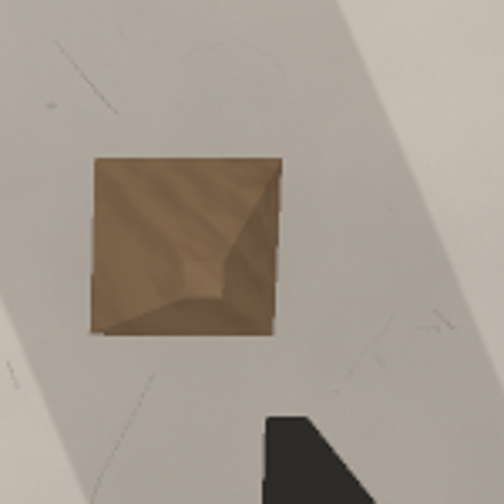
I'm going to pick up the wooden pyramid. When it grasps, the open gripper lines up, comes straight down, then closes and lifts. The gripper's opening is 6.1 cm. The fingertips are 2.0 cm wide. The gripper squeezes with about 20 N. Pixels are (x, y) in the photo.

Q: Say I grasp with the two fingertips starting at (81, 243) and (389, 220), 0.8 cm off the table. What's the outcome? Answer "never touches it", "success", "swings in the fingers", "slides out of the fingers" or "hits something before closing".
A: slides out of the fingers
